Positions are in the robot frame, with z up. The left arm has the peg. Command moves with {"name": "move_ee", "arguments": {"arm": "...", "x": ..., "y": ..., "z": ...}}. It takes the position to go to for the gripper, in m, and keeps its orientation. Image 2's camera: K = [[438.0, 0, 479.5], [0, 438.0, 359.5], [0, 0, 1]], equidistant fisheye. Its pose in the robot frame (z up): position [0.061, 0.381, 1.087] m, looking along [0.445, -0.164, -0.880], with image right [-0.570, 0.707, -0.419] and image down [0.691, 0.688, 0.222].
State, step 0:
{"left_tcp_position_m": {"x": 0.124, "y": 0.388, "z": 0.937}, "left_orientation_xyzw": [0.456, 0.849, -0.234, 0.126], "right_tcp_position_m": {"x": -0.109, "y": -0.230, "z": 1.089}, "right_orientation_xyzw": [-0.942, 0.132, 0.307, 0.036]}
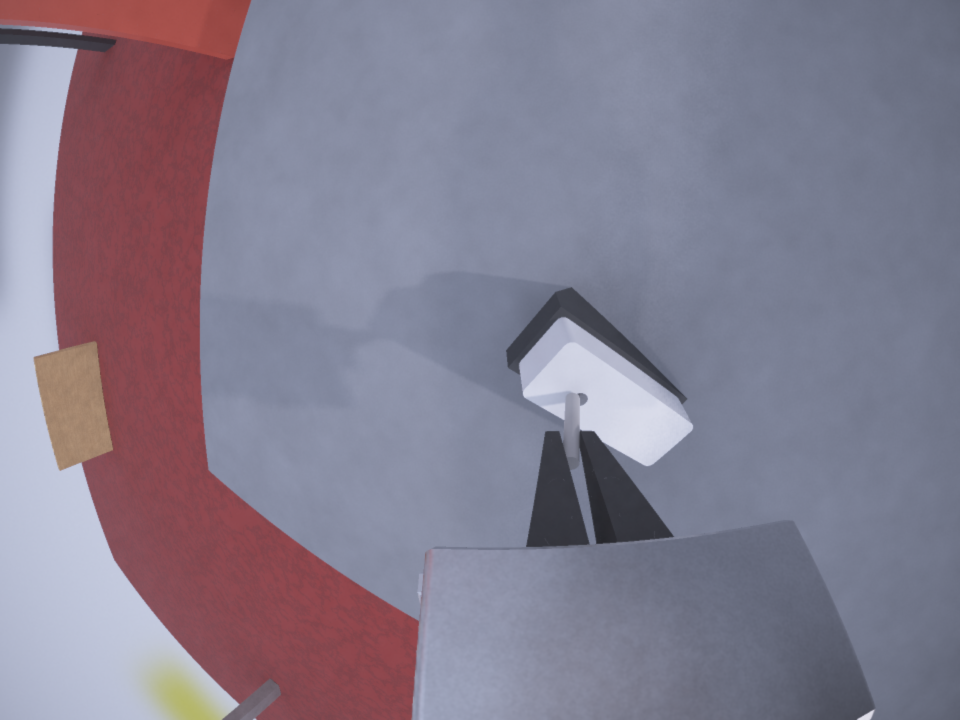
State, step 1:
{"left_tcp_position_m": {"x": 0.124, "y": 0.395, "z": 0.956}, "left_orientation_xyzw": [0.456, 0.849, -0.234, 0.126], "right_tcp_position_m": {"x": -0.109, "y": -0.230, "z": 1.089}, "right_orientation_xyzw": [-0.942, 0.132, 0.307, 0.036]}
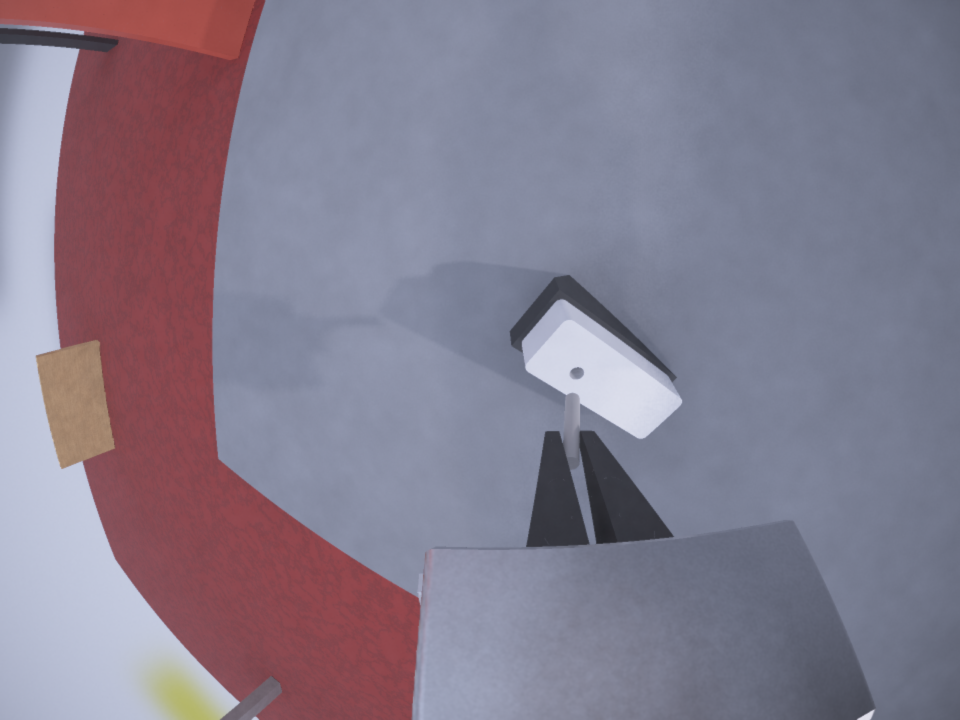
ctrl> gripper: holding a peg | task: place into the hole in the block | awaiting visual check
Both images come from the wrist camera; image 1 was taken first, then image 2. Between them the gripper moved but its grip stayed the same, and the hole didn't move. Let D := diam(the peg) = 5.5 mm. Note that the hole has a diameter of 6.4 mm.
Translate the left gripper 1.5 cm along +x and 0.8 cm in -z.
{"name": "move_ee", "arguments": {"arm": "left", "x": 0.139, "y": 0.395, "z": 0.948}}
